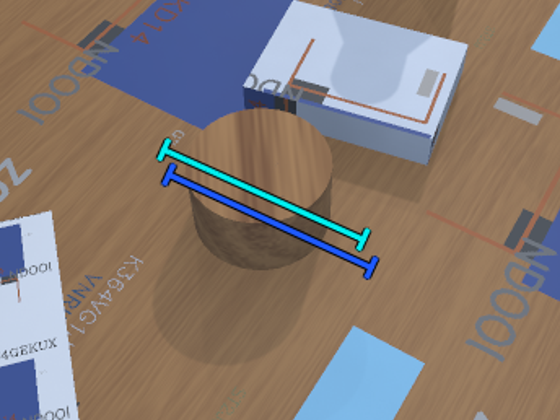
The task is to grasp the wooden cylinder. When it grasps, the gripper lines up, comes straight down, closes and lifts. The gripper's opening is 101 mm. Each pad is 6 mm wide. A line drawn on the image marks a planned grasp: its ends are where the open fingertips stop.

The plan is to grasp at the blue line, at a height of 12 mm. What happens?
It's held firmly, and lifts cleanly.
